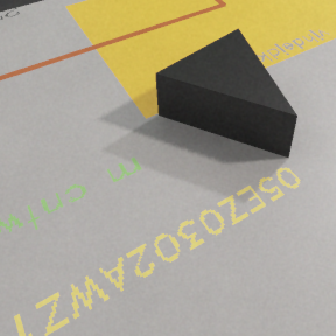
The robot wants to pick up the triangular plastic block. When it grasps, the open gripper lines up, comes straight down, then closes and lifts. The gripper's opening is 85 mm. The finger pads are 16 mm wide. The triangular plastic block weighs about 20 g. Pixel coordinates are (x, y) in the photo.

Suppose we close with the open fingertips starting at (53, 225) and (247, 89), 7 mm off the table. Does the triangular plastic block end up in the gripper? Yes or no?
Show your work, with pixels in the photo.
Way in: a finger hits the triangular plastic block at (236, 50).
Answer: No
